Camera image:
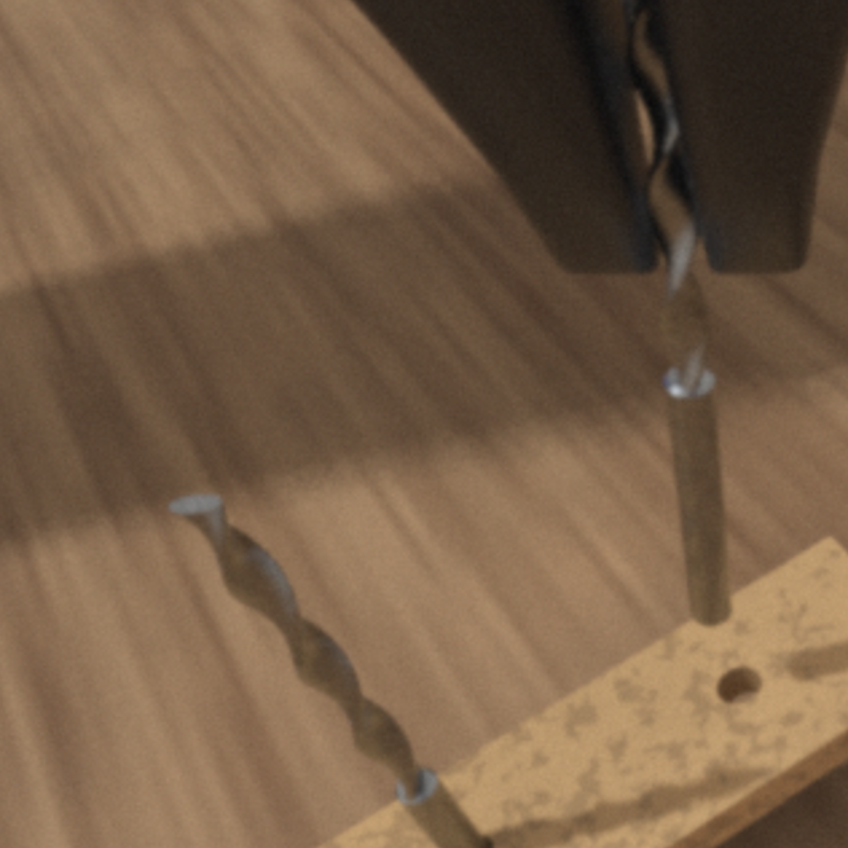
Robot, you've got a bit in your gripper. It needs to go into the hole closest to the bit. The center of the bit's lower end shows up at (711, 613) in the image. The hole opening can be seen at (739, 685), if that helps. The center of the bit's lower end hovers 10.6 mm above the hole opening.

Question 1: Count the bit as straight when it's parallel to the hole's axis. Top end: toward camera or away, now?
toward
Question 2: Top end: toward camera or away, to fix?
away
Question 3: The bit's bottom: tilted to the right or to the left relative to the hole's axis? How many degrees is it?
Left, 10.1°
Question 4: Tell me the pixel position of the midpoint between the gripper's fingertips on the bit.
(684, 254)
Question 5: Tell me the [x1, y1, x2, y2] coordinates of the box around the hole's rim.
[716, 666, 762, 703]
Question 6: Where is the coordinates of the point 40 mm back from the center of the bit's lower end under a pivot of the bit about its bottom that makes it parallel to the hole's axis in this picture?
(558, 213)
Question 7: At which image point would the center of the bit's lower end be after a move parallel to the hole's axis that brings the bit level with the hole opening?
(739, 685)
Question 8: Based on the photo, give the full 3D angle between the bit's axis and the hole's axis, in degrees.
10.9°
